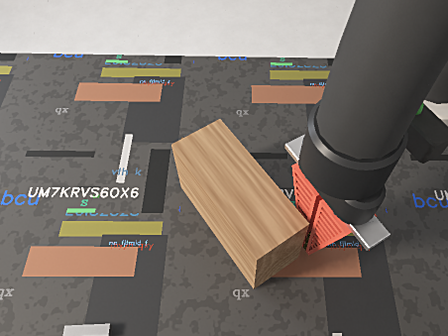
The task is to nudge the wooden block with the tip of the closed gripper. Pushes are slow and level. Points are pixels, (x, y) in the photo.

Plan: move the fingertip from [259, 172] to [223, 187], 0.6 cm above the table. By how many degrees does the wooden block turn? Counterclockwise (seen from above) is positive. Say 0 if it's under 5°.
22
